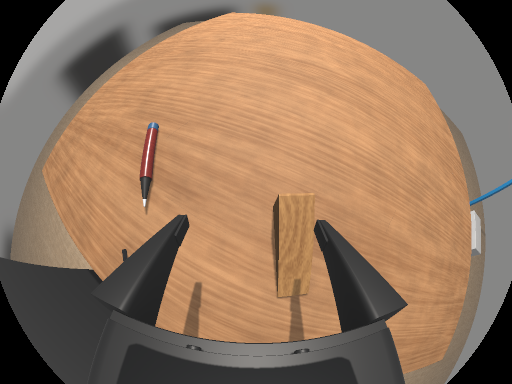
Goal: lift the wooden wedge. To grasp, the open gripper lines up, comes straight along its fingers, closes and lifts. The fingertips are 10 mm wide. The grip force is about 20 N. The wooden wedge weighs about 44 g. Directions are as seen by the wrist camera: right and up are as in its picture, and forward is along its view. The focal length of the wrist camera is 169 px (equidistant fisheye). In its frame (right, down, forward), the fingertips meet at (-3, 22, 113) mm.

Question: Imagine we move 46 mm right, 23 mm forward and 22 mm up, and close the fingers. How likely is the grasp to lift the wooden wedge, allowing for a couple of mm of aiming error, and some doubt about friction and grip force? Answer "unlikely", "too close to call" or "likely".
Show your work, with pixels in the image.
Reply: Open fingertips: (253, 189) and (351, 193)
Their height above the table: 52 mm
Way in: clear.
Between the pads: nothing. They close 14 mm to the side of it.
Answer: unlikely

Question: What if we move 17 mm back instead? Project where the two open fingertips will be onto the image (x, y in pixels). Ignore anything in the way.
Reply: (178, 224) and (324, 229)

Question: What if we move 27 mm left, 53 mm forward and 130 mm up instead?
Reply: (191, 97) and (269, 96)

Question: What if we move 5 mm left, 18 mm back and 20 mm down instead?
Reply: (174, 254) and (315, 260)

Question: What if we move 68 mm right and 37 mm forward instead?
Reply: (278, 214) and (361, 214)

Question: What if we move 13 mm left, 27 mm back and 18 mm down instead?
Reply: (155, 254) and (307, 265)

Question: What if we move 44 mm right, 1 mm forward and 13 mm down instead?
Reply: (250, 239) and (361, 236)

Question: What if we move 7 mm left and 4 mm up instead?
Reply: (179, 213) and (305, 219)

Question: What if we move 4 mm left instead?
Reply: (183, 219) and (310, 224)
